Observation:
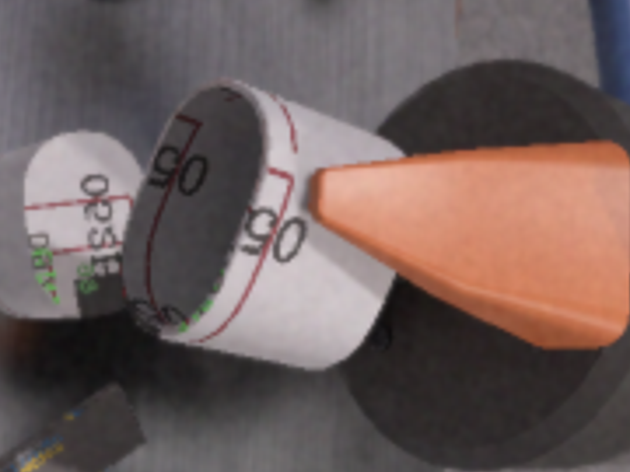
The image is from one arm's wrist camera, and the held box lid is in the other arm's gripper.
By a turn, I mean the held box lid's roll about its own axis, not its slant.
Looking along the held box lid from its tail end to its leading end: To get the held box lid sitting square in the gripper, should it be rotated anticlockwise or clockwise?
Clockwise

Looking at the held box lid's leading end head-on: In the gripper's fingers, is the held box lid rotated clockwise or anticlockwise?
Clockwise
